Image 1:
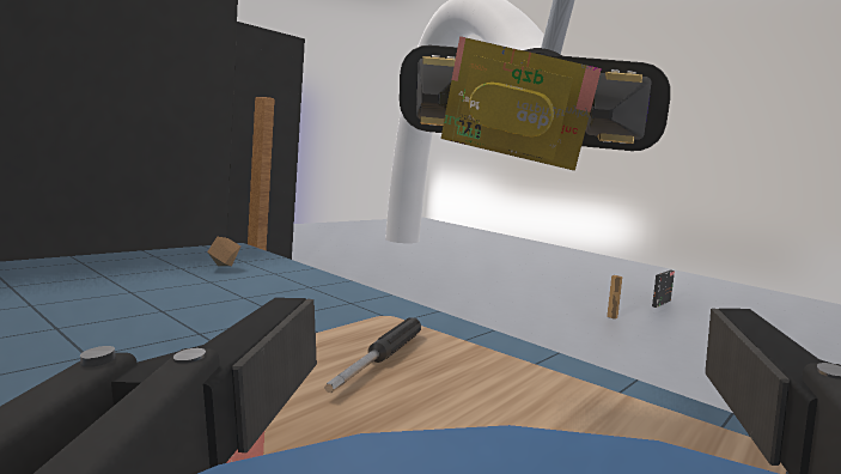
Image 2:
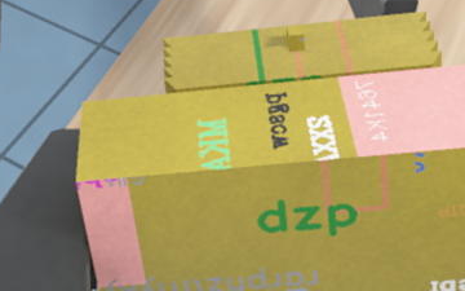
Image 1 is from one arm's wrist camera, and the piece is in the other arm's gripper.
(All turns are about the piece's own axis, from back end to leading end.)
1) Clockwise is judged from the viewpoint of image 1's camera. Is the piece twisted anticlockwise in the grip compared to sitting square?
no
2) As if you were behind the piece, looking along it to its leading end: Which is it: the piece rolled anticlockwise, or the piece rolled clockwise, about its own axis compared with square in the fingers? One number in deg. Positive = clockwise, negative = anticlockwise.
-7.9
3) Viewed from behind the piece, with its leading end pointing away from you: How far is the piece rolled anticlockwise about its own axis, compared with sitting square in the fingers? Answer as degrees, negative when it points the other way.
+7.9
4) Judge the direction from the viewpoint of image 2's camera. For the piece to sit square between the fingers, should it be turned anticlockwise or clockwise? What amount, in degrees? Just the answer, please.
clockwise, 7.9°
